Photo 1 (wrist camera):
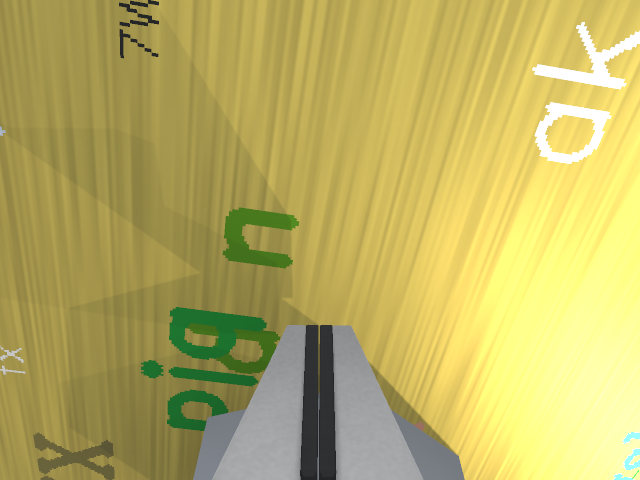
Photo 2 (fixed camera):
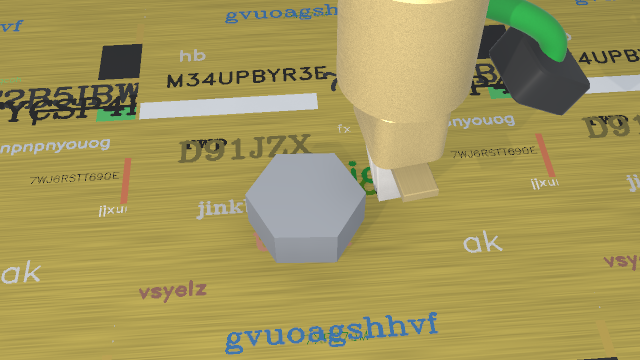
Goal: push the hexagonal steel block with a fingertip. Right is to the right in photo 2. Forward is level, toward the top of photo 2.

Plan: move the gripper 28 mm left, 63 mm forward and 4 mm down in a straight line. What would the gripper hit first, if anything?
Nothing
